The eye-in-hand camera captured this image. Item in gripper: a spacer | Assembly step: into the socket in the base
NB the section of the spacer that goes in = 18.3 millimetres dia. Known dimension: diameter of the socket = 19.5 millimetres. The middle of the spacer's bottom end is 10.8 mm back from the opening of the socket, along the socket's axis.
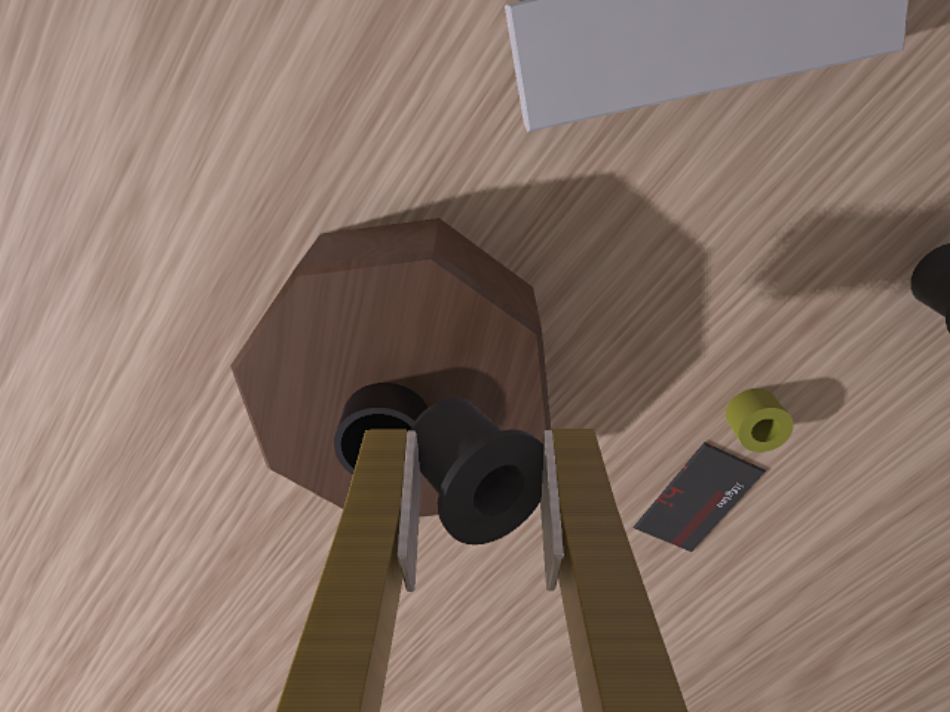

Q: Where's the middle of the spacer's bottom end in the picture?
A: [445, 435]
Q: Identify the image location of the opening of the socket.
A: [381, 447]
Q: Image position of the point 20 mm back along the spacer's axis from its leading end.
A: [494, 485]
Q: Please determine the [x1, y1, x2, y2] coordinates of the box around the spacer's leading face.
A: [407, 397, 480, 471]
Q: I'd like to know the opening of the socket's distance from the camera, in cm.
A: 15.5 cm
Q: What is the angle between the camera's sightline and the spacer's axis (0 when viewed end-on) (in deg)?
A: 43°
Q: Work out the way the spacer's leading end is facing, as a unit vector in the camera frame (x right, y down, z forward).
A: [-0.51, -0.40, 0.76]
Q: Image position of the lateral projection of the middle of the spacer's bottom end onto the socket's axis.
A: [374, 475]
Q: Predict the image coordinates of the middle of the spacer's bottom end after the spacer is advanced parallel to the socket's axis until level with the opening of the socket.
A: [447, 408]
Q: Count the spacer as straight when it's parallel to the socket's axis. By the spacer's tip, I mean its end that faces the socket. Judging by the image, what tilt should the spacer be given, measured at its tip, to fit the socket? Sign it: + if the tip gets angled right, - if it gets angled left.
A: 30°
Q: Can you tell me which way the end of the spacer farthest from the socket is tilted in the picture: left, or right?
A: Right
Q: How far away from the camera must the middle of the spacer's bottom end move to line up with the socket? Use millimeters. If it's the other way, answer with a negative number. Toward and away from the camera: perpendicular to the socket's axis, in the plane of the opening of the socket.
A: 14
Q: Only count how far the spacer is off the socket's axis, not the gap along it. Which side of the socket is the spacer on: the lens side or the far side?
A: the lens side
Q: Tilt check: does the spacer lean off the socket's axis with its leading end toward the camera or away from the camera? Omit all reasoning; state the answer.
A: away
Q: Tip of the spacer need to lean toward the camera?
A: Yes
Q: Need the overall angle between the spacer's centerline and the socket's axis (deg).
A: 31°
